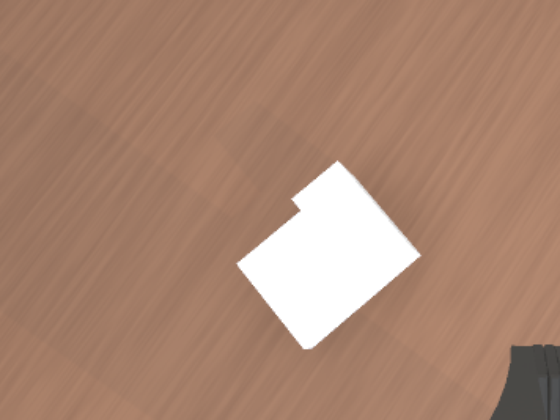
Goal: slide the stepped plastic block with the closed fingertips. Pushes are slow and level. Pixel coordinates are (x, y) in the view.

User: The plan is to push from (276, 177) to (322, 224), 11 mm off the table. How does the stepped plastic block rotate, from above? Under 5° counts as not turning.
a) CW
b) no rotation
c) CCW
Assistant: b
